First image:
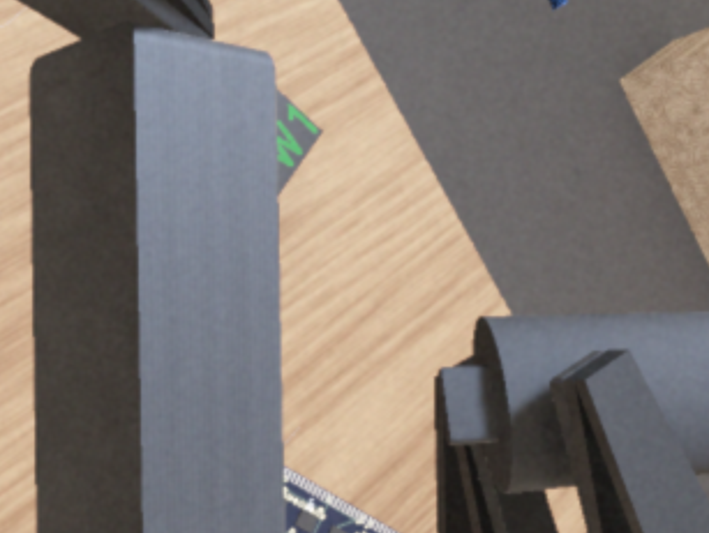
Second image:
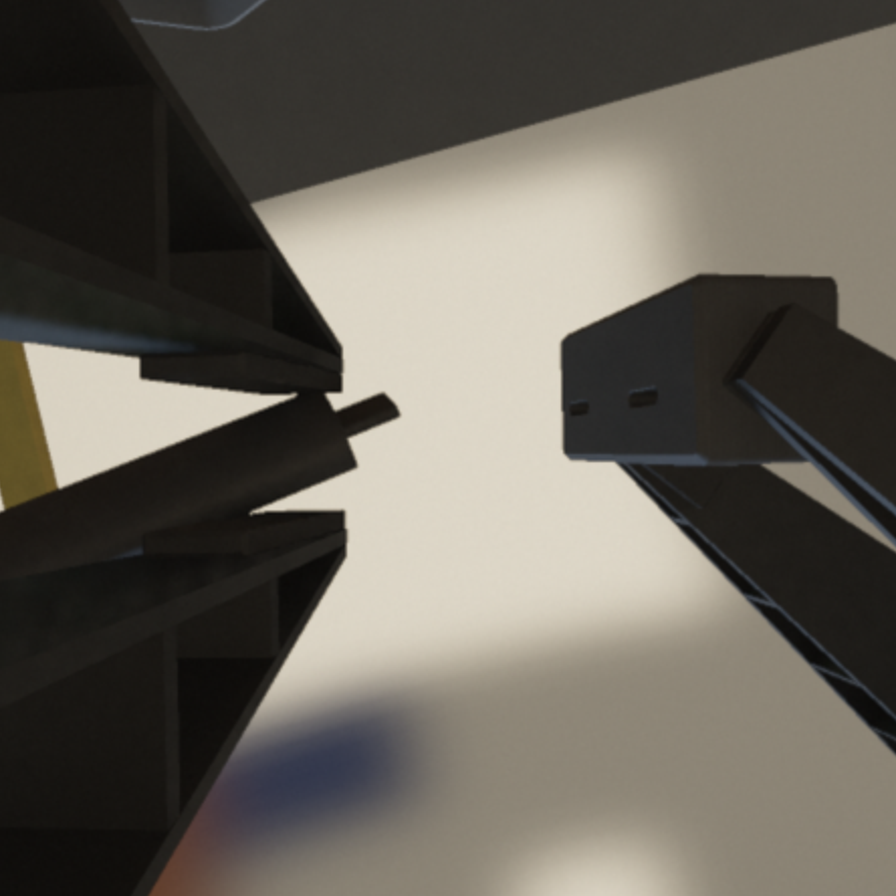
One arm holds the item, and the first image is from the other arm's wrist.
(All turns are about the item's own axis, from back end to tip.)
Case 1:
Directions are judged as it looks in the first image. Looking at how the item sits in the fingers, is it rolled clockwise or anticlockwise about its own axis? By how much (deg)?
Anticlockwise, 15°
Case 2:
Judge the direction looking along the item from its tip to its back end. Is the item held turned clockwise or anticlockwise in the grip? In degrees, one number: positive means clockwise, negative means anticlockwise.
-15
